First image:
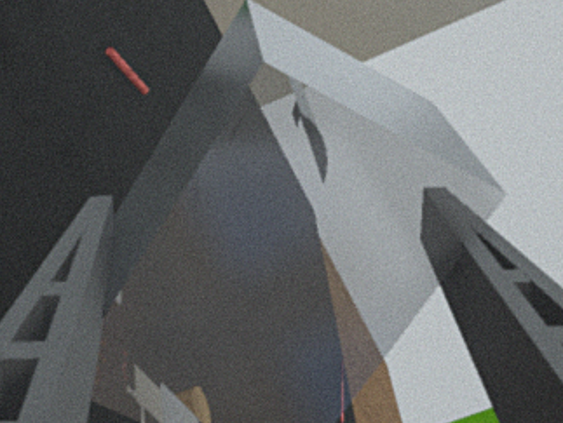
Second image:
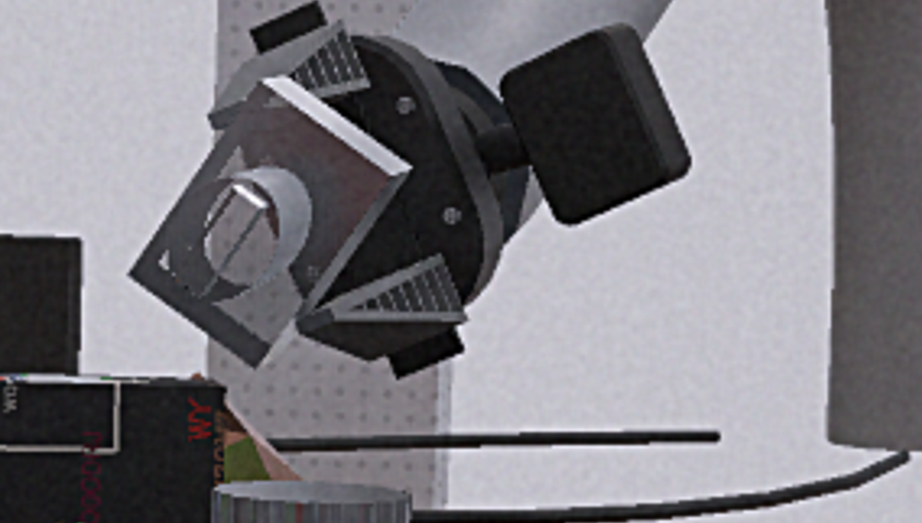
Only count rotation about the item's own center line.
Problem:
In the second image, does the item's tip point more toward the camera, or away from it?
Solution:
Toward

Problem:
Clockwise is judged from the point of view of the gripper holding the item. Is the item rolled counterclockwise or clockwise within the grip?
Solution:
Clockwise

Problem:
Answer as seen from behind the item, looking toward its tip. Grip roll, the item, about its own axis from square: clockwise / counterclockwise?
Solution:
Clockwise

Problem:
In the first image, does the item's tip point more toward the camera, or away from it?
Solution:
Away

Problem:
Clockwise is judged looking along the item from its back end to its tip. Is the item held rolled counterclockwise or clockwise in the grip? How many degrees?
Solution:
Clockwise, 31 degrees
